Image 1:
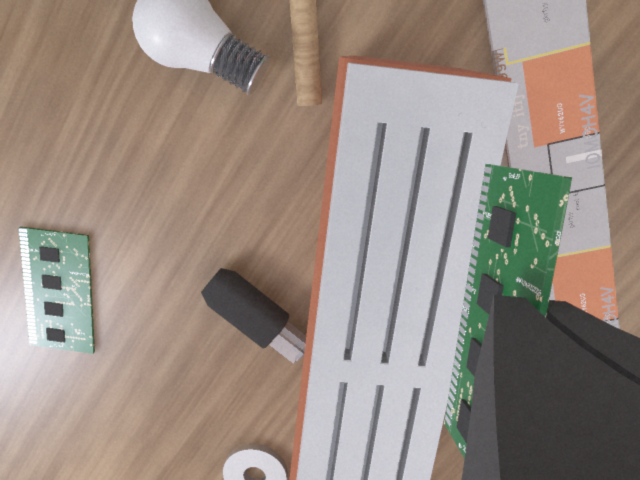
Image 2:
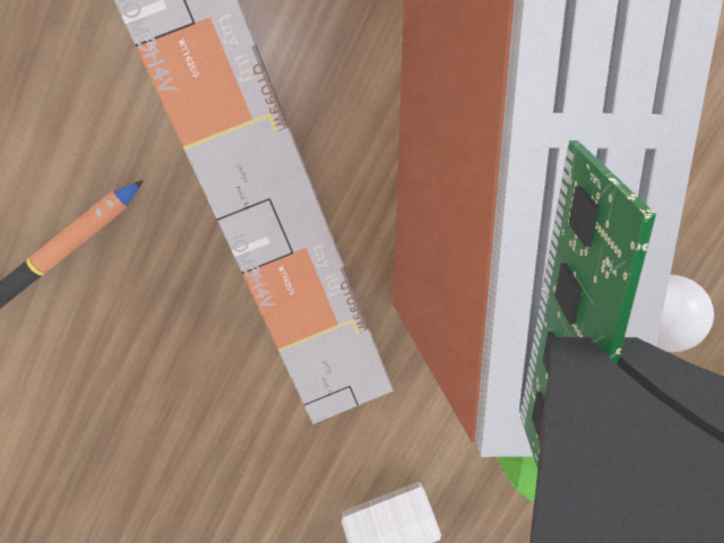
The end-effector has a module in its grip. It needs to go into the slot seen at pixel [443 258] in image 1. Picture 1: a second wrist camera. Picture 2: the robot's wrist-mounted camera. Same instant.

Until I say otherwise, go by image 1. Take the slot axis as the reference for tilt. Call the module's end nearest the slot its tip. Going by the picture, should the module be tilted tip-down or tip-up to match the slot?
tip-up
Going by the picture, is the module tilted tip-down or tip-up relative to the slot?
tip-down
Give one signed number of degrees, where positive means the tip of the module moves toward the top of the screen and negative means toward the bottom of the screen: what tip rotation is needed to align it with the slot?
8.2
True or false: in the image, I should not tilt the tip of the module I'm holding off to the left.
True
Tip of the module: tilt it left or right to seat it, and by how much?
Right by 2.8°
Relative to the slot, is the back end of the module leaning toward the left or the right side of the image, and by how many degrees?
Toward the right side, 2.8 degrees
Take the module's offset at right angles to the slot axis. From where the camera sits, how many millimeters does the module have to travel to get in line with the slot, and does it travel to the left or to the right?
2.4 mm, to the left
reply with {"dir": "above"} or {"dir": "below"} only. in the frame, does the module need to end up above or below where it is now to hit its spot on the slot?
{"dir": "above"}
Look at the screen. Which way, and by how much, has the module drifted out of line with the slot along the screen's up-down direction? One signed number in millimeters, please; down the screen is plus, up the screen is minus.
+4.9 mm
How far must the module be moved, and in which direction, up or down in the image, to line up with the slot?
4.9 mm up
